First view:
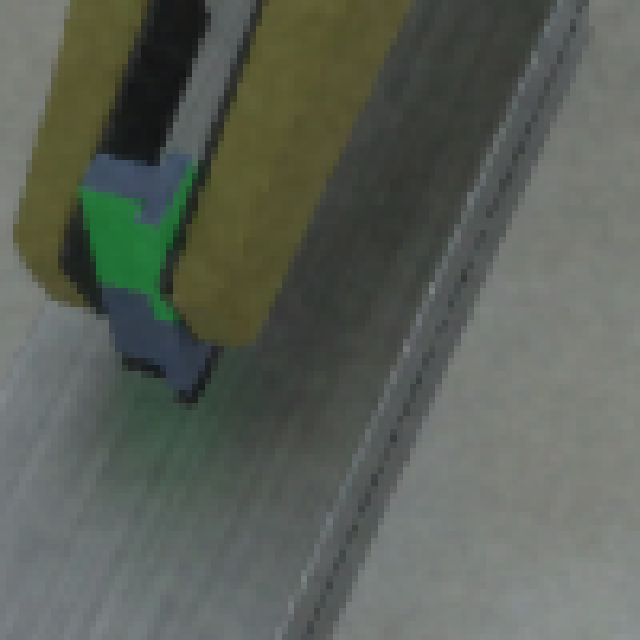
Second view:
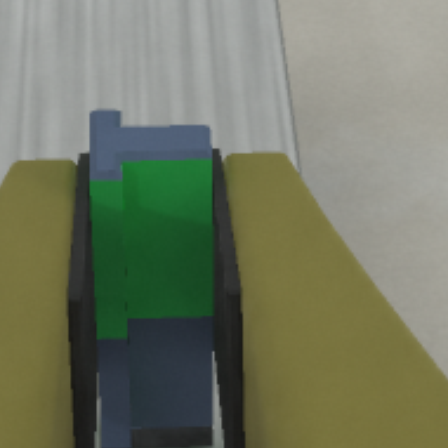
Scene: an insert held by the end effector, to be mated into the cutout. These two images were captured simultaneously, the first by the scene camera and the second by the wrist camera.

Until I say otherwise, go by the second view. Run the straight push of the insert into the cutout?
Yes. It's lined up and straight, so guide it straight in.
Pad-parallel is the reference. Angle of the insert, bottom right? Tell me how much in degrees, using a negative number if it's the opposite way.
0
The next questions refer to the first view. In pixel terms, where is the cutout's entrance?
[168, 359]
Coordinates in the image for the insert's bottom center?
[165, 349]
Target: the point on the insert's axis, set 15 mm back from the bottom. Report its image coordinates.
[146, 256]
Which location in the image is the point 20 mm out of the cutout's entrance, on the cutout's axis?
[144, 234]
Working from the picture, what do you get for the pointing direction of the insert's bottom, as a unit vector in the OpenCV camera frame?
[0.10, 0.60, 0.79]
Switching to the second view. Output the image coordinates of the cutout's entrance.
[156, 429]
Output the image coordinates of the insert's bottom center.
[157, 414]
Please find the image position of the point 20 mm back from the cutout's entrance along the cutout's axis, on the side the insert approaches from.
[150, 232]
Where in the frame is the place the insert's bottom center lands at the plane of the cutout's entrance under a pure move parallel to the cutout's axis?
[157, 429]
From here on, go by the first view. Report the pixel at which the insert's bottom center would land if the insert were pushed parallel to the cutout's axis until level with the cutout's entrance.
[167, 359]
